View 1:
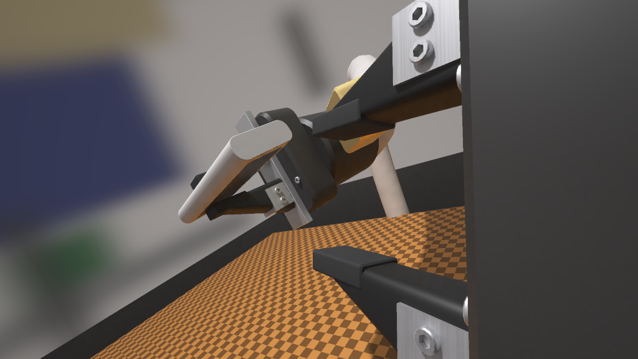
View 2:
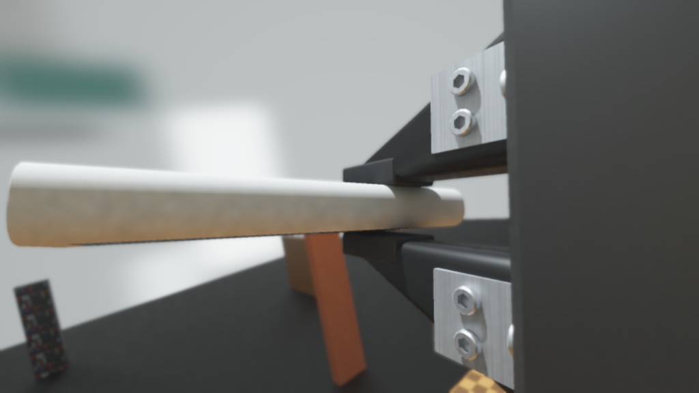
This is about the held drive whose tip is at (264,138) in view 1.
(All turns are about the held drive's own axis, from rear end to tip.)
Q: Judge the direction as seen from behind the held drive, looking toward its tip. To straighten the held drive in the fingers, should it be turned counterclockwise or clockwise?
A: Counterclockwise
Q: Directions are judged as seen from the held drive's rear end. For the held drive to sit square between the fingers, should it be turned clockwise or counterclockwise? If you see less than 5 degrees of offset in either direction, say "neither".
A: Counterclockwise
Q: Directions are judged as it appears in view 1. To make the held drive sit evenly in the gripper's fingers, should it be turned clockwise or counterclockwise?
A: Clockwise
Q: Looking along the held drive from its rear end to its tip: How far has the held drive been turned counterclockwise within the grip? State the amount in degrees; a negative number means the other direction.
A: -6
